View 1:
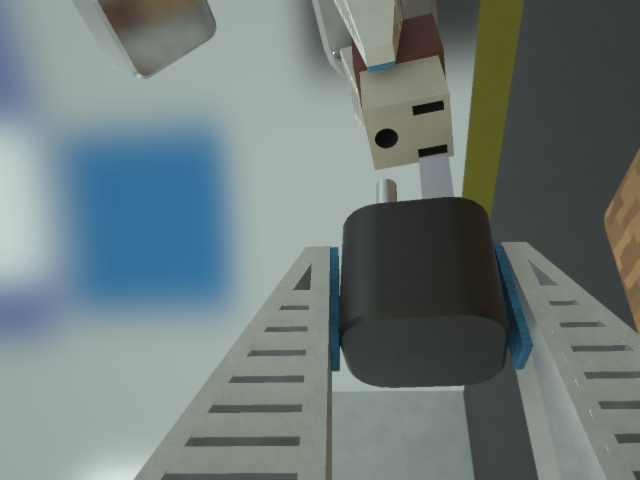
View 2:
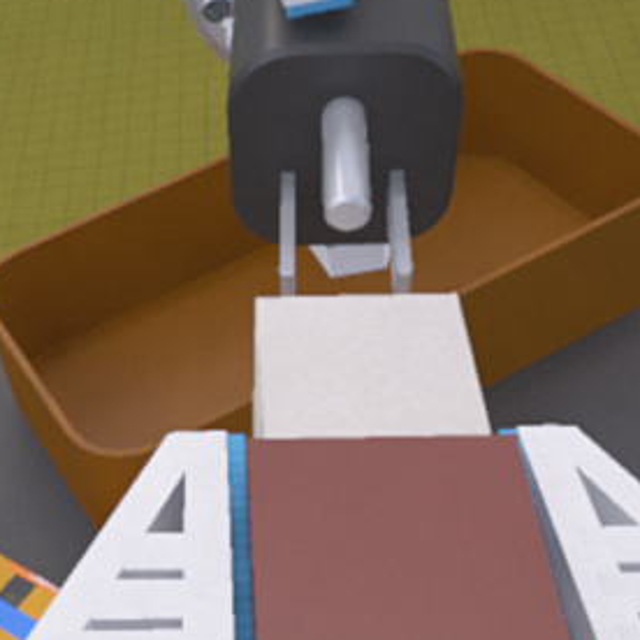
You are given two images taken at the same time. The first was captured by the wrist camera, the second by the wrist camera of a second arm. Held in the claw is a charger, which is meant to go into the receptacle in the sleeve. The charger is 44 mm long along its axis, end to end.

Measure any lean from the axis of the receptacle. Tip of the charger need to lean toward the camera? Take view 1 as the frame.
No

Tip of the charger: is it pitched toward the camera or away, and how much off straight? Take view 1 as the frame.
Toward, 4°

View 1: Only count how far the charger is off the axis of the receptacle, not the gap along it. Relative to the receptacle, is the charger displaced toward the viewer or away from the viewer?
Away from the viewer

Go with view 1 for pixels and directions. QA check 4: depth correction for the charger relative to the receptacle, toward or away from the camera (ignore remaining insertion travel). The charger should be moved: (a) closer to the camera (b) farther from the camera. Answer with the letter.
a

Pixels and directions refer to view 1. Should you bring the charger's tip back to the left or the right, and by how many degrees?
The left, 4°

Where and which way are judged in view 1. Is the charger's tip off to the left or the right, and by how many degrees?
The right, 4°

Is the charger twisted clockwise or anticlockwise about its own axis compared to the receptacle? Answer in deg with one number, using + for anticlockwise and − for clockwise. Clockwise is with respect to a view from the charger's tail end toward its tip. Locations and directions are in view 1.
-3

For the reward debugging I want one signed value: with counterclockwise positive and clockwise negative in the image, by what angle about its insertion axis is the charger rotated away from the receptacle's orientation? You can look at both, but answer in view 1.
-3°
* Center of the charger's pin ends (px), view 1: (411, 182)
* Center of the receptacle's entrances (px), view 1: (409, 134)
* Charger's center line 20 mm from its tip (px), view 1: (416, 249)
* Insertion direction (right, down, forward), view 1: [0.01, -0.72, 0.69]
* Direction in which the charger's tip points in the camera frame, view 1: [0.06, -0.77, 0.63]
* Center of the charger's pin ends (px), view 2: (346, 259)
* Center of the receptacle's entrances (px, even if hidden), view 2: (348, 378)
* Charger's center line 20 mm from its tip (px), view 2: (342, 146)
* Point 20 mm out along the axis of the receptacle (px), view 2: (331, 254)
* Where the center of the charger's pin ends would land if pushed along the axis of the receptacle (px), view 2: (362, 367)
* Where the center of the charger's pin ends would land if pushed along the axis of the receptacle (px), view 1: (404, 139)

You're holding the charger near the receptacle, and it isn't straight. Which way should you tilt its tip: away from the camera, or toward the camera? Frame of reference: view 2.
toward

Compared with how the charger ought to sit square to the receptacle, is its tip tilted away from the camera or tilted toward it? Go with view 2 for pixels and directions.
Away from the camera
